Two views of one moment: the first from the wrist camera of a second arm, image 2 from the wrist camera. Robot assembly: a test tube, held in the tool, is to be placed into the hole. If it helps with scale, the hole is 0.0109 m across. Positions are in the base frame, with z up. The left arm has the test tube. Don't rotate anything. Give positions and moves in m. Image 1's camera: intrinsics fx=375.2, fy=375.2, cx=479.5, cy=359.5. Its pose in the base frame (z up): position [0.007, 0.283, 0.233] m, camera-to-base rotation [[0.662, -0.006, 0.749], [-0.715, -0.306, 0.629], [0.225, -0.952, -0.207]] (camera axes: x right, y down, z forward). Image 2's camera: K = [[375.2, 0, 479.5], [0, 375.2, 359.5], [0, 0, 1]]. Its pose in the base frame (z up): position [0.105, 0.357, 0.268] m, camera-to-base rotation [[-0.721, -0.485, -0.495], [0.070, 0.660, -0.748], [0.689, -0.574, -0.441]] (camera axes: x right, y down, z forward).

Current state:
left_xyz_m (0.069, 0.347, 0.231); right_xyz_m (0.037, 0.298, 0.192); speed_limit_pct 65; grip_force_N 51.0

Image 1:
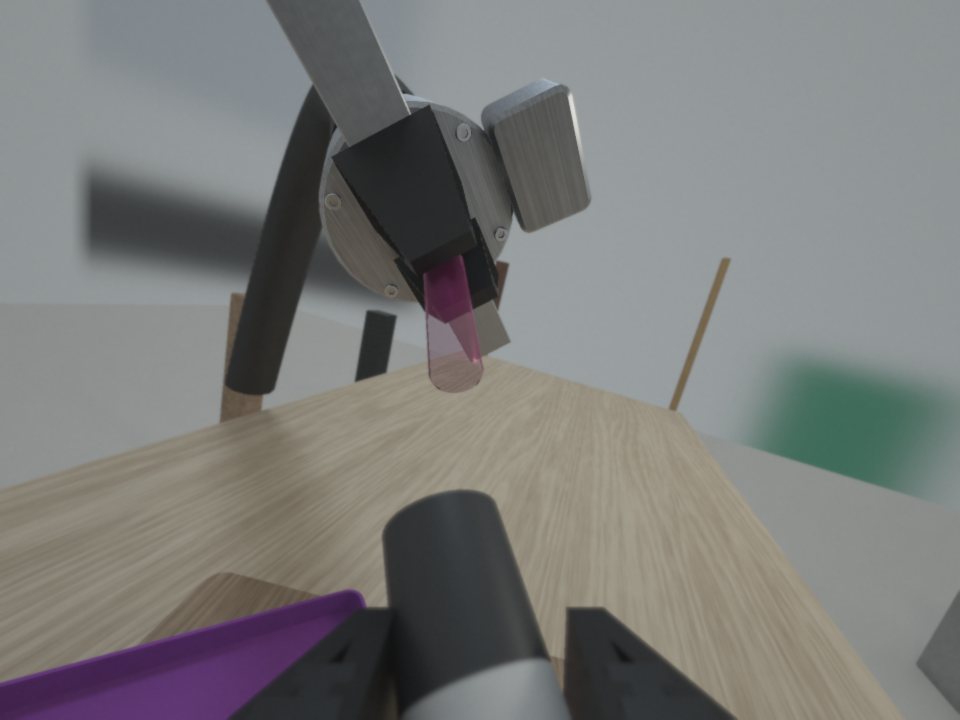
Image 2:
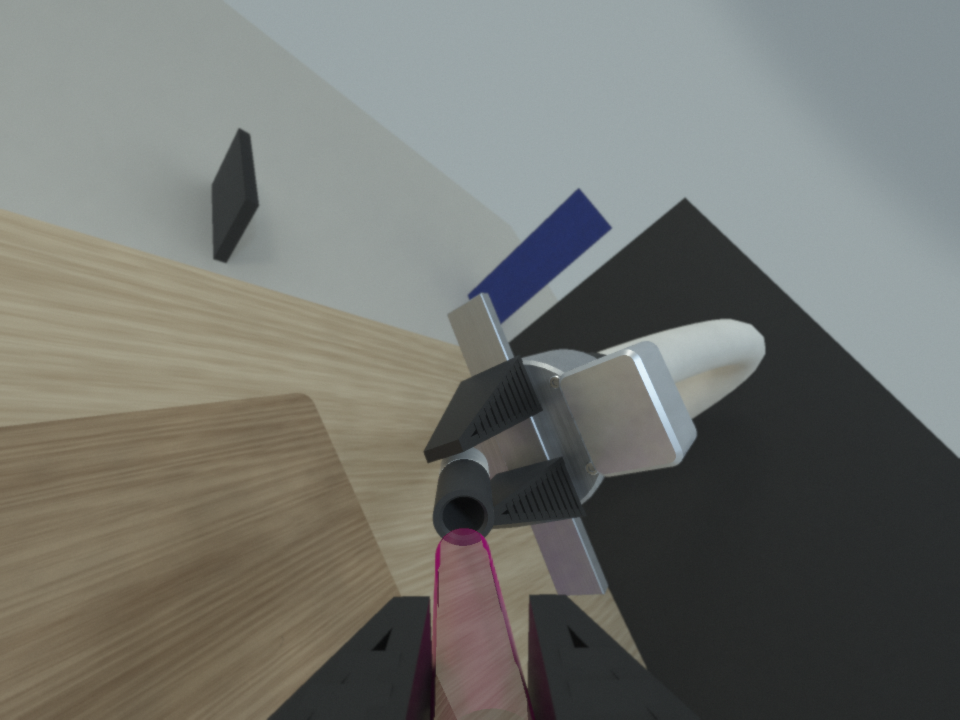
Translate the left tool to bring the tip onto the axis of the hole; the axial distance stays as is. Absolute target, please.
(0.064, 0.352, 0.225)
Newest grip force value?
51.0 N
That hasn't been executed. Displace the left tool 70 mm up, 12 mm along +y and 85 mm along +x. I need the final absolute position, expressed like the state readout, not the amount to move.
(0.154, 0.359, 0.301)
